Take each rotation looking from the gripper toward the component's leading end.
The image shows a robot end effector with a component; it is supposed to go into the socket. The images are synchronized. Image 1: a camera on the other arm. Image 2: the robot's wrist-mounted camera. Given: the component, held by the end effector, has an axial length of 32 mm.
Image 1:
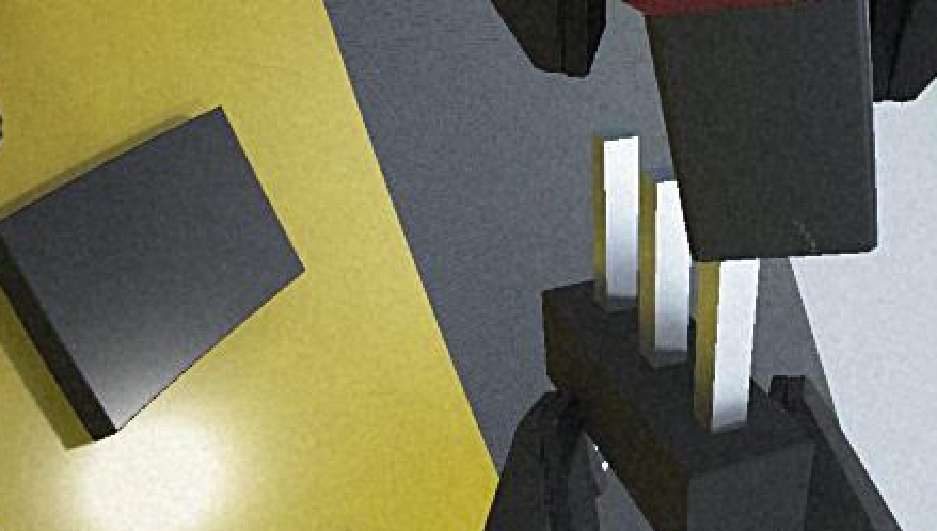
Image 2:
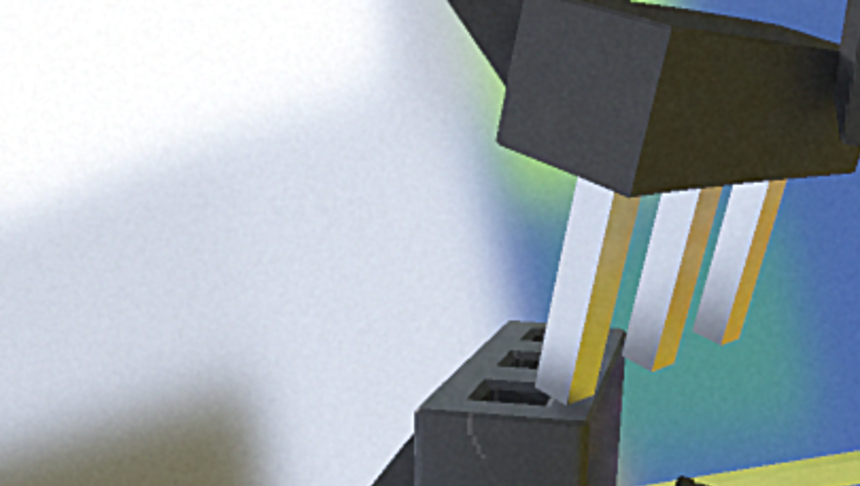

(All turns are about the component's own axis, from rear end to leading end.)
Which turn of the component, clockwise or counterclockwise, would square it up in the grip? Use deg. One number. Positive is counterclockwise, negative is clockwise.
32.7
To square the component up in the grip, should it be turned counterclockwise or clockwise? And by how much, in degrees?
counterclockwise, 32.7°
